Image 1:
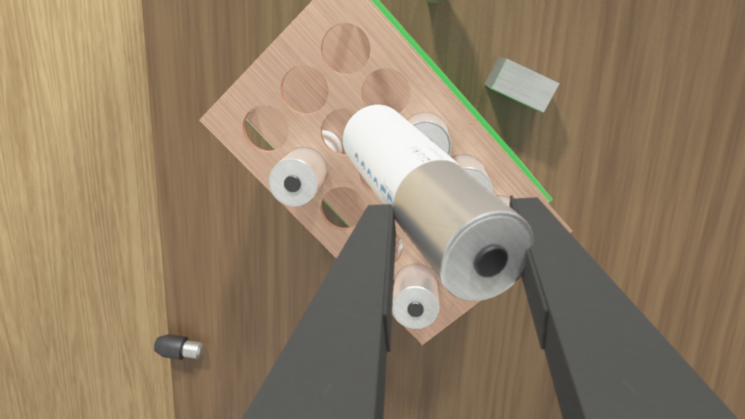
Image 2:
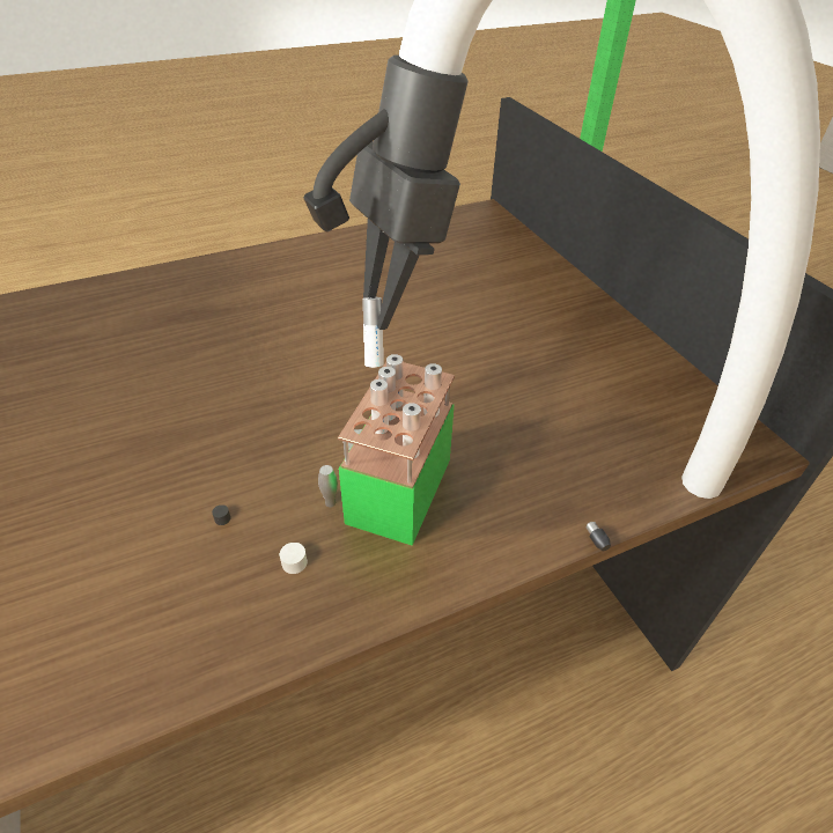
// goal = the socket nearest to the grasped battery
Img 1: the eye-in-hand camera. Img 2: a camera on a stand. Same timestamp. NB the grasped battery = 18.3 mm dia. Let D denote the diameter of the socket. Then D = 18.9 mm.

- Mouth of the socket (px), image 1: [385, 93]
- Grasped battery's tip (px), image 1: [374, 136]
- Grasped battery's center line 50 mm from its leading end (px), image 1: [452, 219]
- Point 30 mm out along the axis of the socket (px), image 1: [380, 102]
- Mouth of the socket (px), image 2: [371, 413]
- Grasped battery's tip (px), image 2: [374, 365]
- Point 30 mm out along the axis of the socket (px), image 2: [370, 392]
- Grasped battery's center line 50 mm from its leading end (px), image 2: [372, 314]
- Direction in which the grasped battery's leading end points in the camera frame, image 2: [0.01, 0.94, 0.33]
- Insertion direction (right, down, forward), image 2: [-0.02, 0.72, 0.70]
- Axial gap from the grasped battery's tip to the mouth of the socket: 0.0627 m
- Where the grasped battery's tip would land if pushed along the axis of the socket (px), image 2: [376, 411]
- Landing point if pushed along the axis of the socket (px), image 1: [387, 109]
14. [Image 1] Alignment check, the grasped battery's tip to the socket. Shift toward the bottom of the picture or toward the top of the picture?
Up
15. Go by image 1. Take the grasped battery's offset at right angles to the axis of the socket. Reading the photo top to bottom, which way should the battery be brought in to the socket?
Toward the top
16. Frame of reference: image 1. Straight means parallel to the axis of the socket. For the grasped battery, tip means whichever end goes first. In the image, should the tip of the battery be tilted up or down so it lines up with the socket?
down
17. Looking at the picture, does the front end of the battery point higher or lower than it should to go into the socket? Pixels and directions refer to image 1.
higher
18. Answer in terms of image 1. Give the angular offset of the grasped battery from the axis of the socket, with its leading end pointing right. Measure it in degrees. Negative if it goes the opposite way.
-23
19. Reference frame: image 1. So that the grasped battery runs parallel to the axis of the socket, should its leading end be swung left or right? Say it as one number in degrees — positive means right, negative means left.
23
